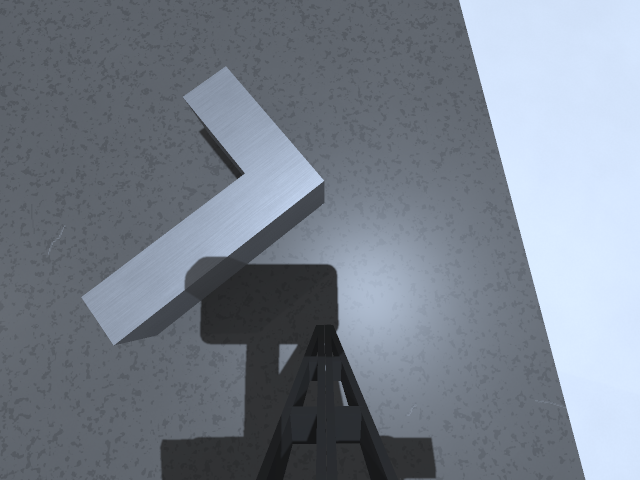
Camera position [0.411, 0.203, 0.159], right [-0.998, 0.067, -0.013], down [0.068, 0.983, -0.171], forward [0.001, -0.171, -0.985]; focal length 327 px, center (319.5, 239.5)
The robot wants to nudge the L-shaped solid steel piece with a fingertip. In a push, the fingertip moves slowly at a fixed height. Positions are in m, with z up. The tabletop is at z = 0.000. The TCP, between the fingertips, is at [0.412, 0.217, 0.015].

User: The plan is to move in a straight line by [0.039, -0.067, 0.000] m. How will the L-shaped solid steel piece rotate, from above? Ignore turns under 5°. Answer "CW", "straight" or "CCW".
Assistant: CCW
